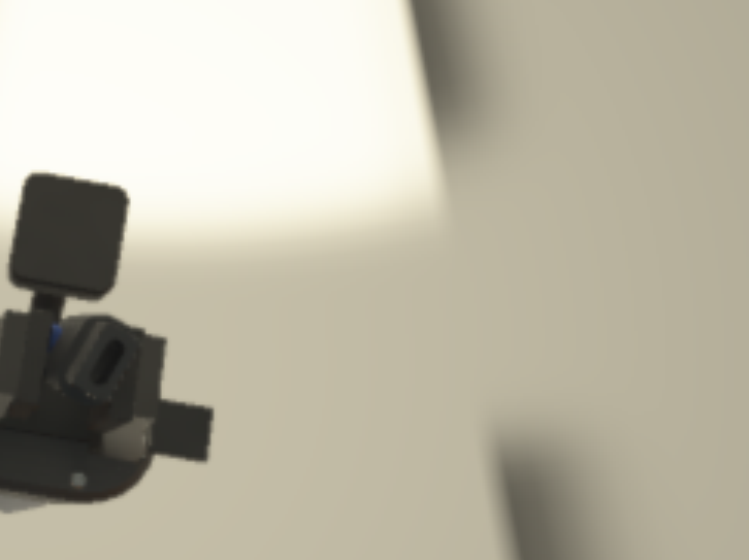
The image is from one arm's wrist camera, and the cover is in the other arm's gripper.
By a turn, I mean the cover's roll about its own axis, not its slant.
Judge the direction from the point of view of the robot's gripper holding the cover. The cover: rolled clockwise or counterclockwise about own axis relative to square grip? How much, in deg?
20° counterclockwise

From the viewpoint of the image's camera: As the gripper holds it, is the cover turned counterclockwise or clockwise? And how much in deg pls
20° clockwise
